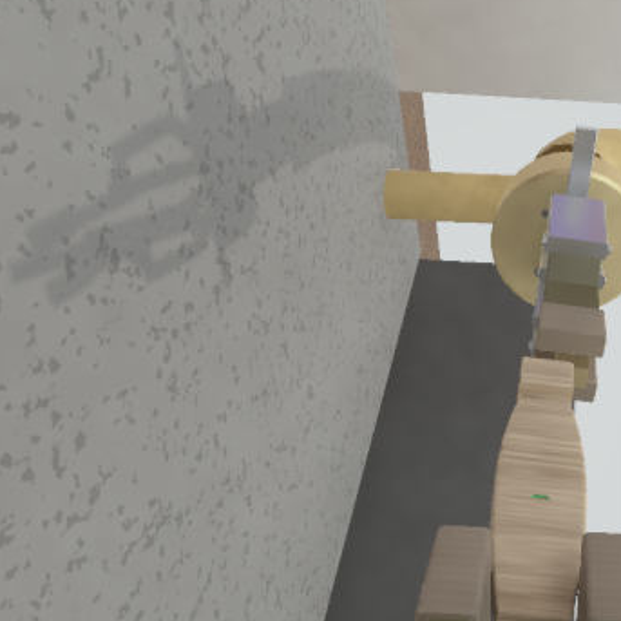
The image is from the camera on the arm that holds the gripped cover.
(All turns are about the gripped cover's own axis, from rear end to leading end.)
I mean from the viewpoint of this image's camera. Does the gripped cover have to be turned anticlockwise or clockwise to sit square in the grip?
anticlockwise
